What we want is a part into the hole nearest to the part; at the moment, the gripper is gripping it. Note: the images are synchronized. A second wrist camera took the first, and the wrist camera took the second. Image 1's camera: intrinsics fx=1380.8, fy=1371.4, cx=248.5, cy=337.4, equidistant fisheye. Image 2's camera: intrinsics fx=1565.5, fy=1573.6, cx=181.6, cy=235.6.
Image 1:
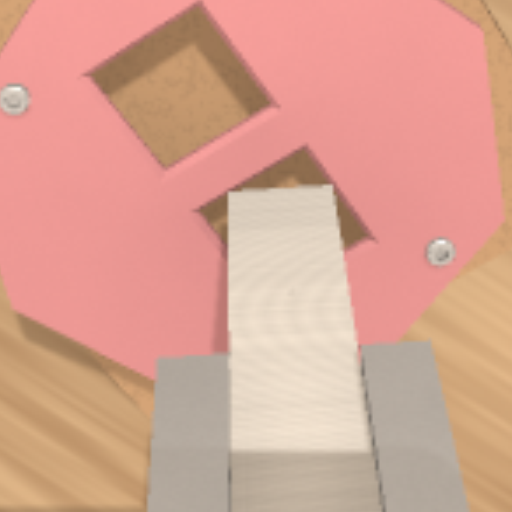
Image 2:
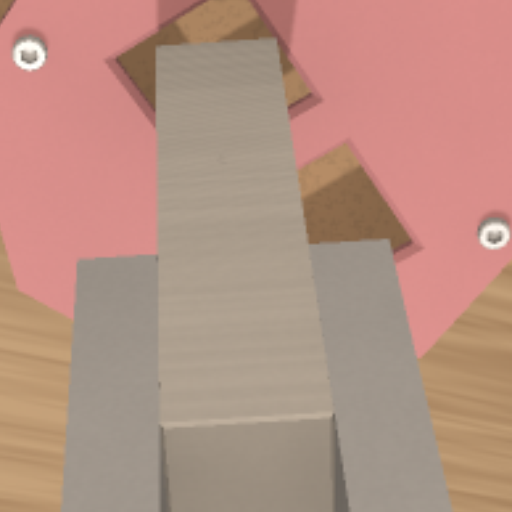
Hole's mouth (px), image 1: (284, 228)
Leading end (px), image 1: (282, 232)
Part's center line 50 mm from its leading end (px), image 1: (299, 438)
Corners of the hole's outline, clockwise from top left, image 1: (197, 215), (304, 152), (370, 242), (266, 300)
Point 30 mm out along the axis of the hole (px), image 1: (297, 345)
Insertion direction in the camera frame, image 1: [-0.04, -0.58, 0.81]
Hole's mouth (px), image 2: (214, 80)
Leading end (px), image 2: (218, 94)
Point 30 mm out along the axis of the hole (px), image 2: (220, 195)
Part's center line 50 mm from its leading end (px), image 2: (237, 328)
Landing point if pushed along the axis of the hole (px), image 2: (218, 86)
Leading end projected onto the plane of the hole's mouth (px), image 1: (281, 224)
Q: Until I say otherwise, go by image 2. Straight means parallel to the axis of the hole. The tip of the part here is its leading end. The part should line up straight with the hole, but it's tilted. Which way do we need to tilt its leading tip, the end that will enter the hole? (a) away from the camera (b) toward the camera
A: a
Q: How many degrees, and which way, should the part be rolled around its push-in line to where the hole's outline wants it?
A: 29.7° counterclockwise.
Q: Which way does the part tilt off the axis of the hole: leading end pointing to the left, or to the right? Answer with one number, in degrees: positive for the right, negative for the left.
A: -0.8
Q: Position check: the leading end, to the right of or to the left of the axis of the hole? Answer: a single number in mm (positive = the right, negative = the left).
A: 0.5
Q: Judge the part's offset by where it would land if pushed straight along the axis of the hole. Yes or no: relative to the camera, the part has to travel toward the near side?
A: Yes
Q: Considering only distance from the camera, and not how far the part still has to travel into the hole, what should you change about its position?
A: Move it closer to the camera
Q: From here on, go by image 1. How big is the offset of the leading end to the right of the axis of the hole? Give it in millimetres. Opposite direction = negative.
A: -0.4
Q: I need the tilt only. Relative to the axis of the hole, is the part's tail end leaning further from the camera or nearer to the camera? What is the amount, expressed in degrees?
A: Nearer, 2.2°
